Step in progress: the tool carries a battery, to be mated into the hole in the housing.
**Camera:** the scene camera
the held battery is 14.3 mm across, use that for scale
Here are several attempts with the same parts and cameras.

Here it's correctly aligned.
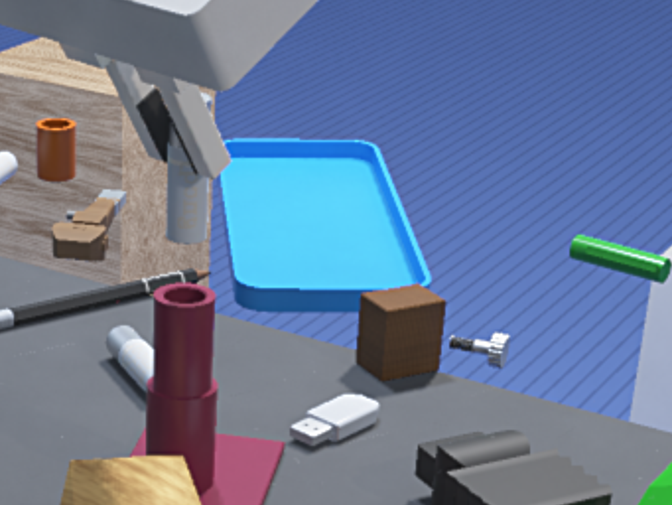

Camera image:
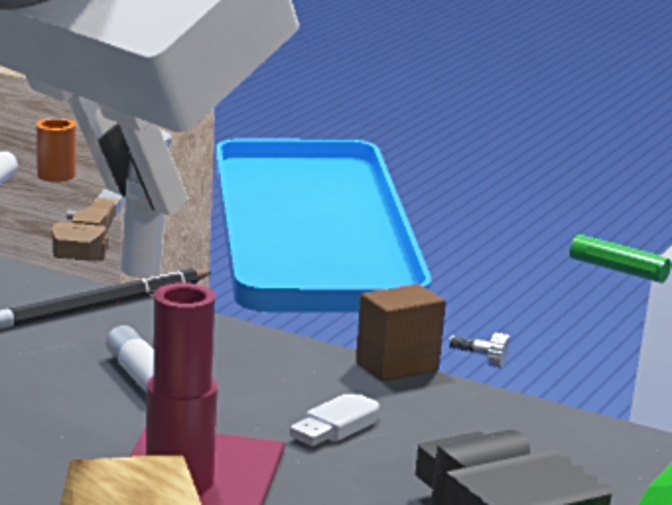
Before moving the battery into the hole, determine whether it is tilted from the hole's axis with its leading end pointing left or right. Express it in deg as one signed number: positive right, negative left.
-3

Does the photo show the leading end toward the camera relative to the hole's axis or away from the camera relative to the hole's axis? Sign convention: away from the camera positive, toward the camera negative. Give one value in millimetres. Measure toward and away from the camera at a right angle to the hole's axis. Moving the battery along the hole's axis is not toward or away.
4.0

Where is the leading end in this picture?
[140, 271]

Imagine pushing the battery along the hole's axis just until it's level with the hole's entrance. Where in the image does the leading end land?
[140, 289]

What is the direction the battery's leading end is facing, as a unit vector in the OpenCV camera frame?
[-0.05, 0.89, 0.45]

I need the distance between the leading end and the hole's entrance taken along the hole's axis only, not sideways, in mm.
7.1 mm
